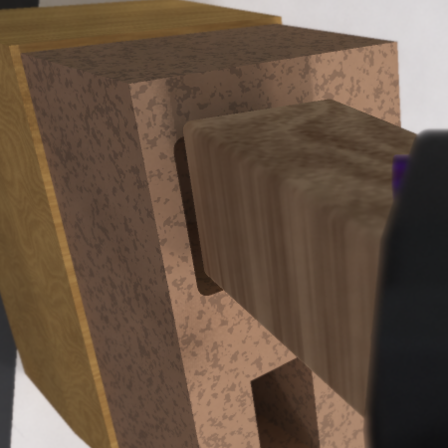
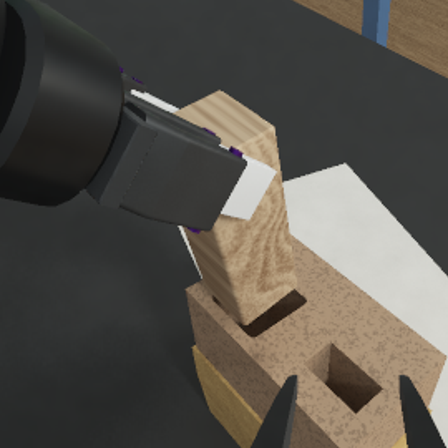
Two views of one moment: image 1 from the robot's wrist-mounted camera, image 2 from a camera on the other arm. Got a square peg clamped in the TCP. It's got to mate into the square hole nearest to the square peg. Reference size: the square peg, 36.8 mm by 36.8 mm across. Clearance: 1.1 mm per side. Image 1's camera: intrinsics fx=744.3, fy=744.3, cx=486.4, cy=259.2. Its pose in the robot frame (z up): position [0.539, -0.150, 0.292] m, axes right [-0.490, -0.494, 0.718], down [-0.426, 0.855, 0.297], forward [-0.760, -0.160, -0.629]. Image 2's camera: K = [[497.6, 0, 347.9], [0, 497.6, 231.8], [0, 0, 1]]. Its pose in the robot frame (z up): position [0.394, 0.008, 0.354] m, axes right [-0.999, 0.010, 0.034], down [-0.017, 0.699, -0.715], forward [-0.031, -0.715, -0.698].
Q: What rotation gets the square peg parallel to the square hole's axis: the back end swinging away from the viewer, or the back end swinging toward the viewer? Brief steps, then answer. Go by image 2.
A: If it were straight, the square peg would be seen about 43° from end-on
It's seen about 36° from end-on
Its back end leans 43 - 36 = 7° toward the viewer, so its tip points away from the viewer
Answer: away

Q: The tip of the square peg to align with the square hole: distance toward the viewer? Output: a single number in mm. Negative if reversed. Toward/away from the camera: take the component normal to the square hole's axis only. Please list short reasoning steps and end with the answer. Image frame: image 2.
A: Image 2: tip at (251, 286), square hole at (259, 298)
Image 1: tip at (270, 185), square hole at (259, 200)
Let g be the gap along the axis, d the offset away from image 2's camera, and s the offset to the right in image 2
s ≈ -3.8 mm
In image 2 it looks 7.2 mm out along the axis: 0.66 g + 0.75 d + 0.01 s = 7.2
In image 1 it looks -4.2 mm across the axis (down is positive): -1.0 d + 0.03 s = -4.2
Solving: g = 6.3 mm, d = 4.1 mm
Answer: 4.1
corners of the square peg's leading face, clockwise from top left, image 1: (185, 124), (331, 101), (339, 234), (207, 271)
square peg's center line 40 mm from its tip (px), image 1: (362, 242)
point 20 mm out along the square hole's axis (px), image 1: (311, 220)
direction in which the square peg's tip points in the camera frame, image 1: [-0.65, -0.35, 0.67]
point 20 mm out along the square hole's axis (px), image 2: (258, 273)
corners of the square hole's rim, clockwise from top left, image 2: (209, 296), (265, 263), (309, 301), (252, 339)
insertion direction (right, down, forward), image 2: [-0.09, 0.75, 0.66]
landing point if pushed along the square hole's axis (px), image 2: (252, 293)
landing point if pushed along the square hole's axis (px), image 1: (254, 179)

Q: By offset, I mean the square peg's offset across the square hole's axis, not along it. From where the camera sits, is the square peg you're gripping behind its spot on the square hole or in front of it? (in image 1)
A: In front

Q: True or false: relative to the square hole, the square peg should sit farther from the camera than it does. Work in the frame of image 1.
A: True

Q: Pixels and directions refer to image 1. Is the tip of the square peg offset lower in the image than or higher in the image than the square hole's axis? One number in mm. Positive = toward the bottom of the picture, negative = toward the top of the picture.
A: -4.3

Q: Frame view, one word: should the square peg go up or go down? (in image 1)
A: down
